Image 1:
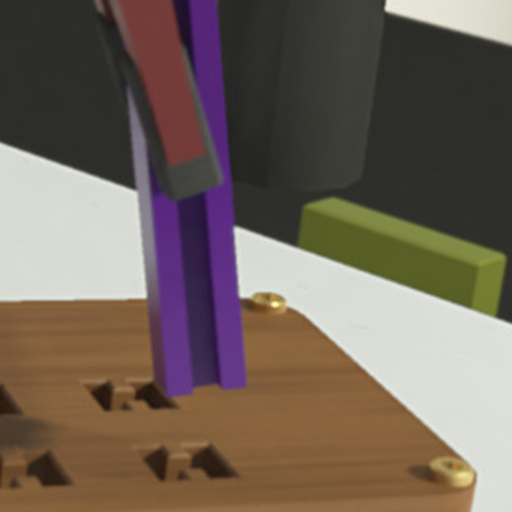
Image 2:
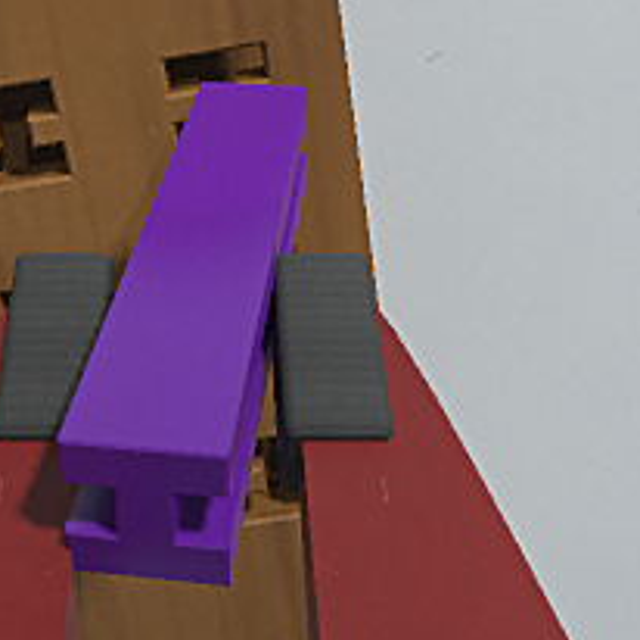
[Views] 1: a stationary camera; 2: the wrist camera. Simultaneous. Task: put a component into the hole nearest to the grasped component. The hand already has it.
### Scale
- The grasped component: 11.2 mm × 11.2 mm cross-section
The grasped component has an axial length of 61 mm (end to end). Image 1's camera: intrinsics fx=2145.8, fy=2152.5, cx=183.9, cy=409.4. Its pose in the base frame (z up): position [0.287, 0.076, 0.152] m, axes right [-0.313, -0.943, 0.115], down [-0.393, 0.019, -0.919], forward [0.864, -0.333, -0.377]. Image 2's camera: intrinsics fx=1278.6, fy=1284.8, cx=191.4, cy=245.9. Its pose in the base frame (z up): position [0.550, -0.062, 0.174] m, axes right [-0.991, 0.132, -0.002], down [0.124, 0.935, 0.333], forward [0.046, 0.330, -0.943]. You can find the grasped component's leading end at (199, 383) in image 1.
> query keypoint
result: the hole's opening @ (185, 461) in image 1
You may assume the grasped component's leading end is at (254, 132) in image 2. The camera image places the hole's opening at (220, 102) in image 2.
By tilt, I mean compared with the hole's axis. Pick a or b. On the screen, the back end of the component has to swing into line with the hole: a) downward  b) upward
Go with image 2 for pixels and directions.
b

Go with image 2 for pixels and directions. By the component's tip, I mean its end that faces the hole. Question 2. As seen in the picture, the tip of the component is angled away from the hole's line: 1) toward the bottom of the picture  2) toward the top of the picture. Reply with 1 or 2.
2

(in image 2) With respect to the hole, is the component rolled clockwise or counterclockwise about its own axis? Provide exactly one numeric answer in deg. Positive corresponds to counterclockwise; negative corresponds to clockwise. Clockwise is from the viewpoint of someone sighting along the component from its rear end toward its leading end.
-10

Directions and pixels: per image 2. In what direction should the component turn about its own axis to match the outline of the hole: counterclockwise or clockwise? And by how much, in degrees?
Counterclockwise, 10°

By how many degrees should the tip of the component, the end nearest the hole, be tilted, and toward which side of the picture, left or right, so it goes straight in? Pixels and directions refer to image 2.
9° to the left

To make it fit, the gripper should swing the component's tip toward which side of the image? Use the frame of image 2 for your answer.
Left

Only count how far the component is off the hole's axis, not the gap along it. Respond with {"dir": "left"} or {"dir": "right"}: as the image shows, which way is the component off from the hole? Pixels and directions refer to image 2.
{"dir": "right"}

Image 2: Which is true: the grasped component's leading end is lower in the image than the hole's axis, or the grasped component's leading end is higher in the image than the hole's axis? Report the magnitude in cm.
Lower, 0.01 cm
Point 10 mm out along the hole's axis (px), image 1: (193, 397)
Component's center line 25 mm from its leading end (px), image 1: (184, 207)
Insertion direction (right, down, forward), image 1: [-0.11, 0.92, 0.38]
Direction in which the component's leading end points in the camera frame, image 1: [0.08, 0.96, 0.26]
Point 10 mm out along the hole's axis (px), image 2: (222, 123)
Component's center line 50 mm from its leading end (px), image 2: (173, 414)
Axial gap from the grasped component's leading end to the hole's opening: 1.35 cm
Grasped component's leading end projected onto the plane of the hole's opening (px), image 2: (248, 103)
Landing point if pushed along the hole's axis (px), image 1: (188, 470)
